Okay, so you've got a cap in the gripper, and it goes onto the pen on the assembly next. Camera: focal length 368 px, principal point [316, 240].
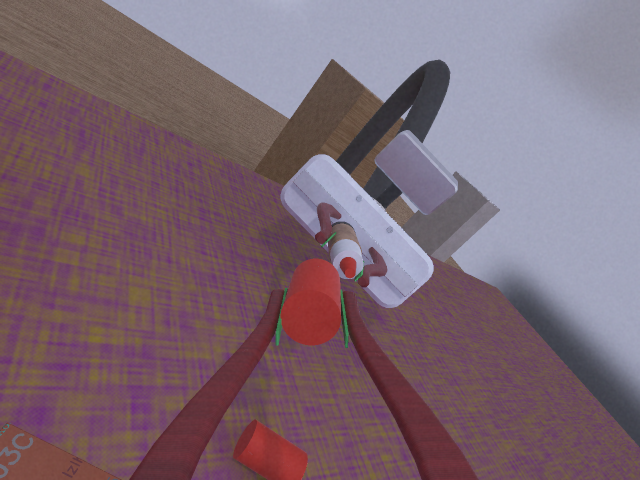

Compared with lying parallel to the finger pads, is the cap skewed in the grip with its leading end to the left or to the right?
Right

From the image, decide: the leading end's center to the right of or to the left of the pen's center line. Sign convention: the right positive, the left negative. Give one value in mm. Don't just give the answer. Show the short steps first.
Leading end at [316, 281], pen at [350, 273]
Gap along the axis ≈ 5.5 mm
Pushed straight on, it lands at [316, 276]
Its miss has a component of 34.2 px to the left
Scale that way ≈ 2.32 px/mm
Offset = 34.2 / 2.32 = 14.7 mm
So: -14.7

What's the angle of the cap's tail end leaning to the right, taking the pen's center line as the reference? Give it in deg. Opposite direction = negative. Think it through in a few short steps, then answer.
Leading end at [316, 281]
30 mm back along its center line: [311, 313]
If it were straight, that would be at [315, 314]
The difference has a component of 4.2 px to the left
At about 2.95 px/mm, that's 4.2 / 2.95 = 1.4 mm
Its tail end leans asin(1.4 / 30) = 3° that way, so its leading end points to the right
So: -3

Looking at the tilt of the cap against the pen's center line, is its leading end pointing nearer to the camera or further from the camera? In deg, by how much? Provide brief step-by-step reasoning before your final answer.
Leading end at [316, 281]
30 mm back along its center line: [311, 313]
If it were straight, that would be at [315, 314]
The difference has a component of 0.7 px nearer to the camera
At about 2.7 px/mm, that's 0.7 / 2.7 = 0.3 mm
Its tail end leans asin(0.3 / 30) = 1° that way, so its leading end points further from the camera
So: Further, 1 degree
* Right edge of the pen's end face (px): [355, 272]
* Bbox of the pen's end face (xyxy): [344, 268, 355, 278]
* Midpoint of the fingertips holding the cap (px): [313, 293]
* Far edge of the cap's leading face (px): [318, 303]
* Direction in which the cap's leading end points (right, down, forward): [0.05, -0.26, 0.96]
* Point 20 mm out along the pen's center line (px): [354, 291]
